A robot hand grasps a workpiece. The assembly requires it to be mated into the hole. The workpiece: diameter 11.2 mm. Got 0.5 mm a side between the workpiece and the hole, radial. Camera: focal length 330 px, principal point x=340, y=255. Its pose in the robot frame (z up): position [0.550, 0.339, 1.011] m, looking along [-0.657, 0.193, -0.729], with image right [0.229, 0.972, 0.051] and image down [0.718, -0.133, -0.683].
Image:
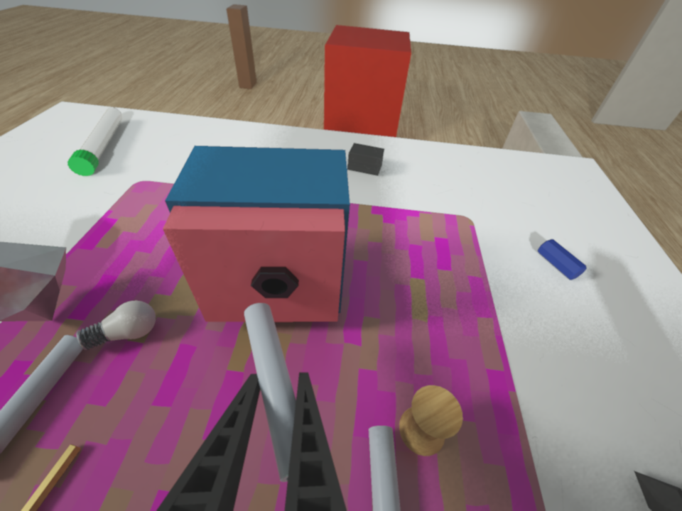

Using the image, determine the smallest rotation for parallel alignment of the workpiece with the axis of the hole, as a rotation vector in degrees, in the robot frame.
[0, 0, -19]

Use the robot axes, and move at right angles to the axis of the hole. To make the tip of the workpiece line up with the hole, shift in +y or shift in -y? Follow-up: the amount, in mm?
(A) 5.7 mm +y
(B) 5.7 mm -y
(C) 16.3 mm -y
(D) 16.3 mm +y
A

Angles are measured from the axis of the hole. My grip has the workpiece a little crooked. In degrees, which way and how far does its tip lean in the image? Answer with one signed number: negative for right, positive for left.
18.6°

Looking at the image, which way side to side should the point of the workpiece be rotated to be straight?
Right

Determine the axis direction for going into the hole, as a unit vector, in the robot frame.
[-0.98, 0.20, 0.00]

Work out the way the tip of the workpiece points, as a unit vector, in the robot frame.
[-0.99, -0.13, 0.01]

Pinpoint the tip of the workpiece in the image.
x=257, y=311

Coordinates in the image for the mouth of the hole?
x=274, y=286

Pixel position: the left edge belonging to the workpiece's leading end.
x=244, y=313

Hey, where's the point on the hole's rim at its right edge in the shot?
x=287, y=288

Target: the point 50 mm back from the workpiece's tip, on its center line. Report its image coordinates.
x=286, y=428

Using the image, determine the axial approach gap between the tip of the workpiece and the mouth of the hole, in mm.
14.4 mm

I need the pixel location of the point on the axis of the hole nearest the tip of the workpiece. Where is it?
x=271, y=312

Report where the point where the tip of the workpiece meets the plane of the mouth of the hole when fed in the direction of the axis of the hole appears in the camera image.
x=261, y=284
